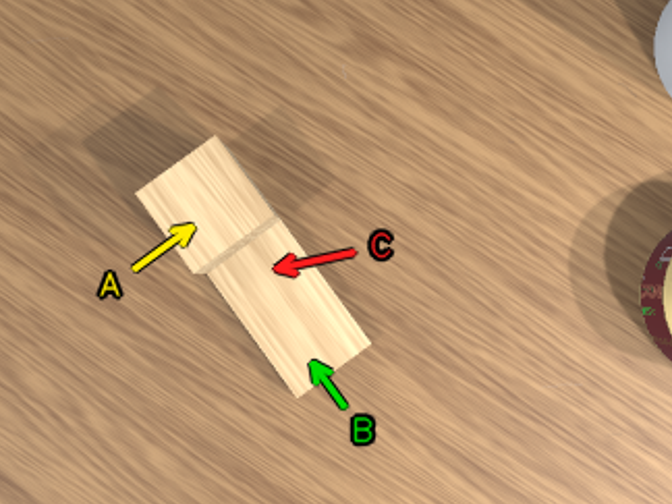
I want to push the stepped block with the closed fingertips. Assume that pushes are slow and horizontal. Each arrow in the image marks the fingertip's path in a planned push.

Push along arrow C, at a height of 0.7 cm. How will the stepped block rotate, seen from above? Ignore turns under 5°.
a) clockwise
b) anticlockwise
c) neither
a
